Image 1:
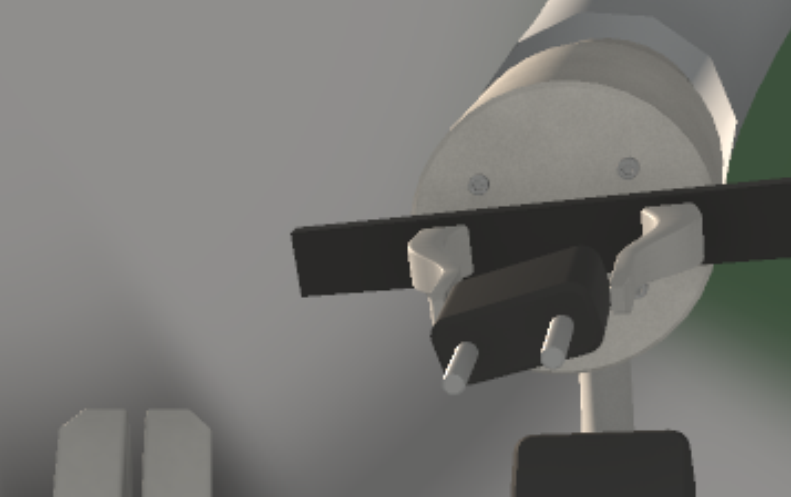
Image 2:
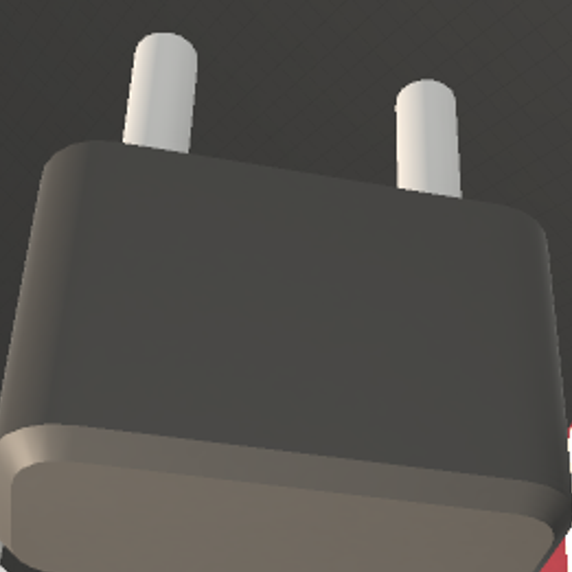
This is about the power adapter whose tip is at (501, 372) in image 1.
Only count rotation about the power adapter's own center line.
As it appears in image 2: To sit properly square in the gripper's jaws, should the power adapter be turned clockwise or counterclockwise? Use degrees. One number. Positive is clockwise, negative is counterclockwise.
-13
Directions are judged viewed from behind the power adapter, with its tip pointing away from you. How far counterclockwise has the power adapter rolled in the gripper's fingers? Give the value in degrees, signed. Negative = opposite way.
-13
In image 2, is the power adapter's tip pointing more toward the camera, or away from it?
Away
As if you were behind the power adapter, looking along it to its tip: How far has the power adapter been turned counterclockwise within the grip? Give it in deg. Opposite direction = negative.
-13
